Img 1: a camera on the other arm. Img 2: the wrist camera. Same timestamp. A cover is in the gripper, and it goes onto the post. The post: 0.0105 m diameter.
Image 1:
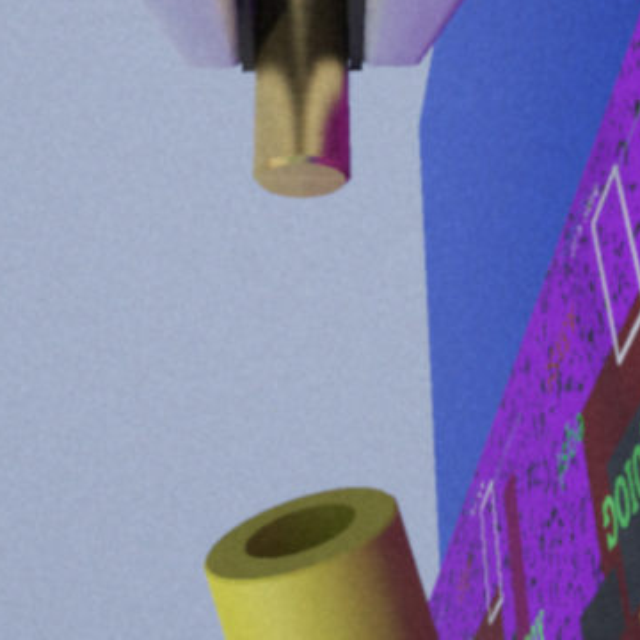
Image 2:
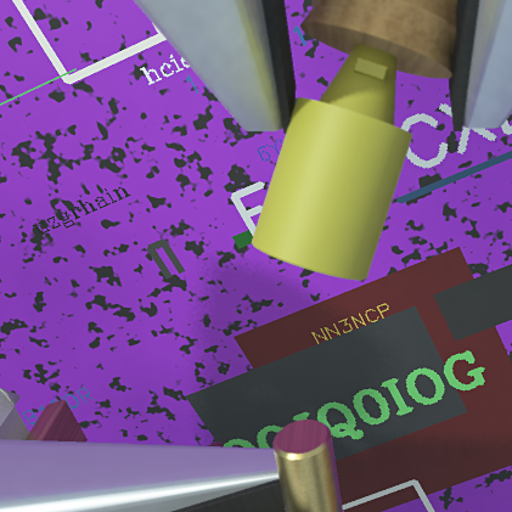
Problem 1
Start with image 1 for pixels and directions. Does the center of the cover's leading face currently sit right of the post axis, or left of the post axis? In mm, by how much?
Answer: 0 mm
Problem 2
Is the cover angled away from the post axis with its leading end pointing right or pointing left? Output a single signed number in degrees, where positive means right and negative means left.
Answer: -17
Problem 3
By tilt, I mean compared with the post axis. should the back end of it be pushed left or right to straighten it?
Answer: left
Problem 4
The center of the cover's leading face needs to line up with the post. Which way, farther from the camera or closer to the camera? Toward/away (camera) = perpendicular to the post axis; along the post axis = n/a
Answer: Closer
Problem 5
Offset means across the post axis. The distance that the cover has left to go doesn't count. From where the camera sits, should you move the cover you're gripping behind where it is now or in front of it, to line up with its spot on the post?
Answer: In front
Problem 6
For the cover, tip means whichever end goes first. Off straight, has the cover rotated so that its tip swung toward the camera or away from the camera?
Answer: Toward the camera
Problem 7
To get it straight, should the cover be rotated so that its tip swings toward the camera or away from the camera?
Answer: Away from the camera
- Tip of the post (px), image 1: [302, 181]
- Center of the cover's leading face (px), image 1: [300, 529]
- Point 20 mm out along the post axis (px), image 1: [302, 369]
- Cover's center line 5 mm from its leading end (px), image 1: [315, 579]
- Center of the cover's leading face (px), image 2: [309, 260]
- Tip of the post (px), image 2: [301, 436]
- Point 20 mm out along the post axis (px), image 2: [285, 339]
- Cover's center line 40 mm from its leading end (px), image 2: [384, 27]
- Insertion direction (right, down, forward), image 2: [0.10, 0.94, 0.33]
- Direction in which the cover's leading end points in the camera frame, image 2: [-0.31, 0.95, 0.00]
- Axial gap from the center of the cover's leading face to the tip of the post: 34 mm
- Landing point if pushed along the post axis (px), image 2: [335, 432]
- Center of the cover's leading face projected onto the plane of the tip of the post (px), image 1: [300, 203]
